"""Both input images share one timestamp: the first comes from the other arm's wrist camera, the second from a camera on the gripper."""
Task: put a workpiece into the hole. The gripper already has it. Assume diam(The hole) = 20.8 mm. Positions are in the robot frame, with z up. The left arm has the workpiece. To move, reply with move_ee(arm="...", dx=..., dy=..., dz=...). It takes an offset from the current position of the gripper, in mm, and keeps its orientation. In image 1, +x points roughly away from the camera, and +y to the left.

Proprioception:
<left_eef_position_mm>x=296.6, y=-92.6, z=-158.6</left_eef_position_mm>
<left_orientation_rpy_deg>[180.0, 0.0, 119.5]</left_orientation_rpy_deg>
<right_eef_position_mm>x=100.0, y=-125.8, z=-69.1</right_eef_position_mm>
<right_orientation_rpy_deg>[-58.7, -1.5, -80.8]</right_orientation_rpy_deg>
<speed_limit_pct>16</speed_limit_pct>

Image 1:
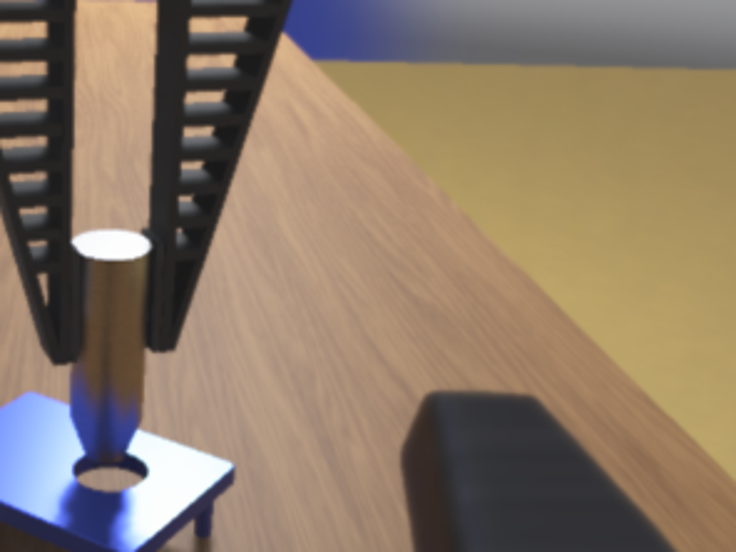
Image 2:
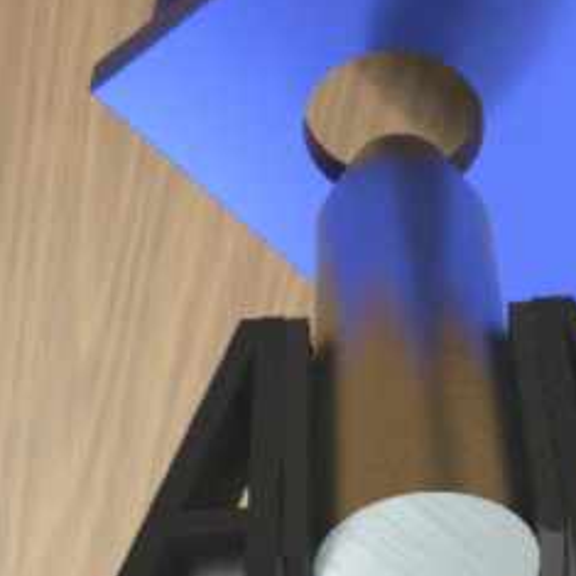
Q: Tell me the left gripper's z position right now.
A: -158.6 mm
